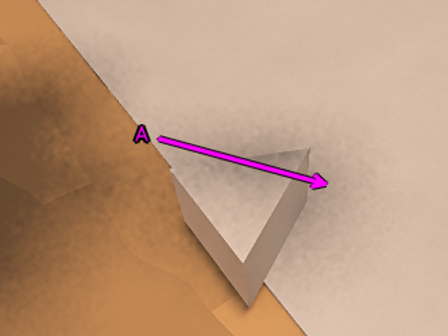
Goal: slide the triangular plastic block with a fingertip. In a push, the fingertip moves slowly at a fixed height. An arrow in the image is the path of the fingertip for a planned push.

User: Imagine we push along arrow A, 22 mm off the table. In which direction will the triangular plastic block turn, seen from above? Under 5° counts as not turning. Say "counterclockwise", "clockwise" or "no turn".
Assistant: clockwise
